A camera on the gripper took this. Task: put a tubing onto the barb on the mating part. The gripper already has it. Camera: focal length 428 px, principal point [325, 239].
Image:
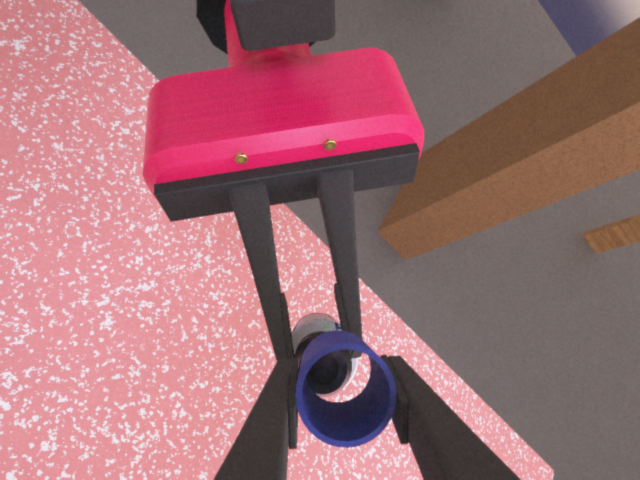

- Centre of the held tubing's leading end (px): [337, 368]
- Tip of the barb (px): [322, 369]
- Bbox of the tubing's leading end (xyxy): [300, 330, 374, 406]
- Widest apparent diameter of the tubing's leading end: 77 px
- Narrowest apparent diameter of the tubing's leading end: 74 px
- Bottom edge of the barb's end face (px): [322, 394]
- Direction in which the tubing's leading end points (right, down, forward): [-0.03, 0.12, 0.99]
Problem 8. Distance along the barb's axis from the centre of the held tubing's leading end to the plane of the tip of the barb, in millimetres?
Can't tell exactly from nearly end-on: roughly 0 to 6 mm. A look from the side would settle it.
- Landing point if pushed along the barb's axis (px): [336, 366]
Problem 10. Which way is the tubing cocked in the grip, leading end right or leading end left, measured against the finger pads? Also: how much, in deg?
1 degree right
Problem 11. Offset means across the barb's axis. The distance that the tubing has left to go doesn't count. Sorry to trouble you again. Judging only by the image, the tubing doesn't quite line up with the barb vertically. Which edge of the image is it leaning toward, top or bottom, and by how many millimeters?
Top, 0.8 mm
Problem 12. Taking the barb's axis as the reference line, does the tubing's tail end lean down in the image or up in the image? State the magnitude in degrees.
1 degree down
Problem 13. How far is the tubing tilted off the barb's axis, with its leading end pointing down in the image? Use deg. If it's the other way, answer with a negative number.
-1
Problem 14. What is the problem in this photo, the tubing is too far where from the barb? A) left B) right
B
